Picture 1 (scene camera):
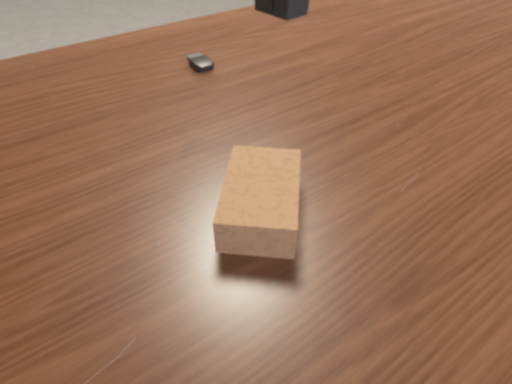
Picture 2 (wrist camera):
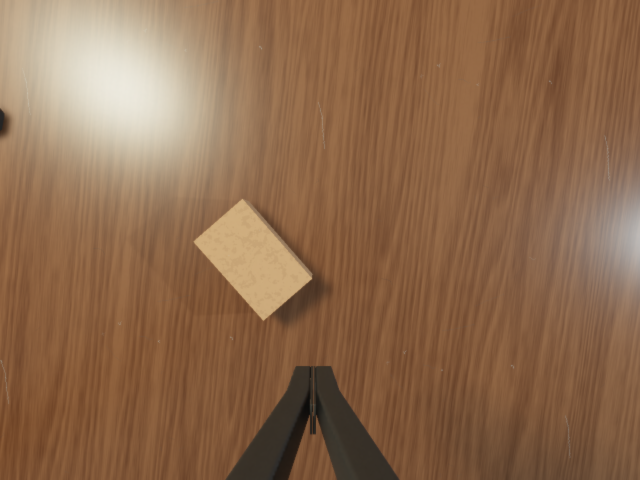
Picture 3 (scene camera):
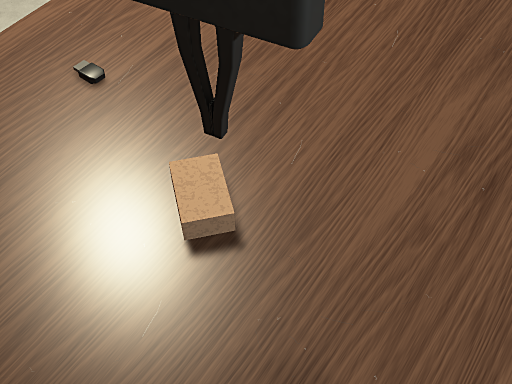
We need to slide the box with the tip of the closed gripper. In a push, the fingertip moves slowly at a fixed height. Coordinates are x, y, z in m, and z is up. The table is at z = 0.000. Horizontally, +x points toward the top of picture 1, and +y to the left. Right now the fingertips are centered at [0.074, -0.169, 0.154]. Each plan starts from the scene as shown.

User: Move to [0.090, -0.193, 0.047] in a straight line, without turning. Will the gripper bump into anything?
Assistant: No.

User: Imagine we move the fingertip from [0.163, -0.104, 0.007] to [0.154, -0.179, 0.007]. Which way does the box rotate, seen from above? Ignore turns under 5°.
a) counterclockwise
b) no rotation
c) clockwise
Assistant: c

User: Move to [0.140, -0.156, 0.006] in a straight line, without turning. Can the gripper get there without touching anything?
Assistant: No.

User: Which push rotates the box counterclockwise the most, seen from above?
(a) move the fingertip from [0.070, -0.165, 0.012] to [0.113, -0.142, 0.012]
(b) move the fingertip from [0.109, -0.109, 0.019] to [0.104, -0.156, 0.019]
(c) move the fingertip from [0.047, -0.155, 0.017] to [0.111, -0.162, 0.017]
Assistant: (b)

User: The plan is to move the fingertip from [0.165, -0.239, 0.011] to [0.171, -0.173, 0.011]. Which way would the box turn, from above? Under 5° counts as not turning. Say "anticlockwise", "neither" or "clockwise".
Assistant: anticlockwise

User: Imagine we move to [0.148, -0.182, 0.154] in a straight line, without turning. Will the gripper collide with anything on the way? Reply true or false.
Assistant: false
